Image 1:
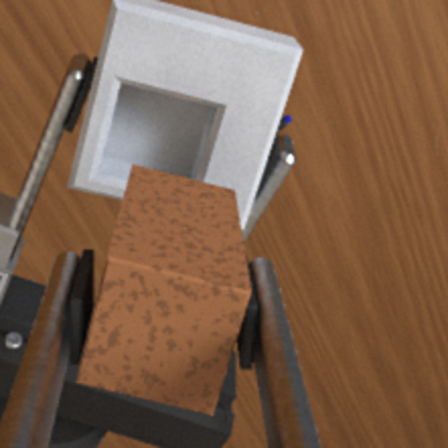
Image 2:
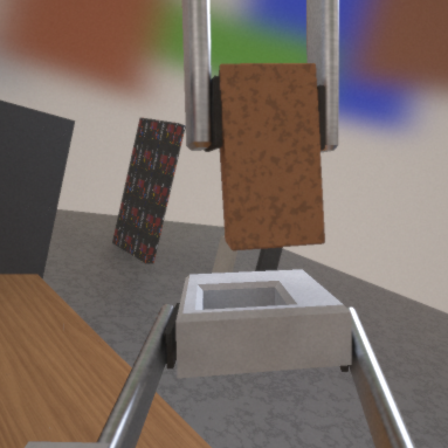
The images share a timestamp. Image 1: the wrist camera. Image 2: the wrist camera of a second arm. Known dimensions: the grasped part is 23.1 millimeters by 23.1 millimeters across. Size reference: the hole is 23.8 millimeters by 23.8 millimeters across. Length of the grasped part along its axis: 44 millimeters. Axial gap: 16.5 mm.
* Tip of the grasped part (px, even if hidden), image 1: [170, 223]
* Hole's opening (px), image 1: [156, 143]
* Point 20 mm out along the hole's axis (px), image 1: [153, 176]
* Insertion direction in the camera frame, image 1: [0.00, -0.28, 0.96]
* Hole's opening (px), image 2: [242, 293]
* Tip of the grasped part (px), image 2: [270, 243]
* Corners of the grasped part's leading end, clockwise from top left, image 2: [226, 242], [300, 237], [323, 244], [232, 250]
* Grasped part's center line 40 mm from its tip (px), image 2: [261, 93]
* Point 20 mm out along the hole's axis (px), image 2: [241, 226]
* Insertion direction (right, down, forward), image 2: [0.01, 1.00, 0.08]
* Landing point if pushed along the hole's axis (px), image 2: [271, 303]
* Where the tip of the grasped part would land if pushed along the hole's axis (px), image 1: [171, 192]
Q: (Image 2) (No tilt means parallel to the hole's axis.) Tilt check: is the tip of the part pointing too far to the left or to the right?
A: right
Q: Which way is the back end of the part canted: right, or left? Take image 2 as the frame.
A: It's canted left.
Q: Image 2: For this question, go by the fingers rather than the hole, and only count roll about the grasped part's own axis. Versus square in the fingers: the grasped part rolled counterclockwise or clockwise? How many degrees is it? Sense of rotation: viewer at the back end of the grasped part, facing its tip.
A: Clockwise, 12°
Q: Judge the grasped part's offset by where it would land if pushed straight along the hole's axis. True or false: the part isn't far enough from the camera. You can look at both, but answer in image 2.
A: True
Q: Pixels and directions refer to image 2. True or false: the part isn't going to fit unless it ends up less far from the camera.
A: False
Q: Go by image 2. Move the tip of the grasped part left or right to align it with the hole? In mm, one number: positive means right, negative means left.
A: -8
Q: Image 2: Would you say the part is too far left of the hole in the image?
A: No
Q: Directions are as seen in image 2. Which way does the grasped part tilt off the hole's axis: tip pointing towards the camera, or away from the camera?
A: Towards
